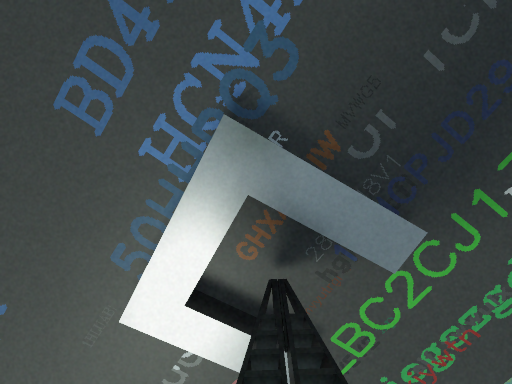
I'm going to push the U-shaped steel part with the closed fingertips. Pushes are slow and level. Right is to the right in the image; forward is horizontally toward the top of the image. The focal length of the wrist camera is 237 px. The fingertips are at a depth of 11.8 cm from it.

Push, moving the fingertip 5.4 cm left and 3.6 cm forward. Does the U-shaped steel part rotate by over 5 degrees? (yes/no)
no
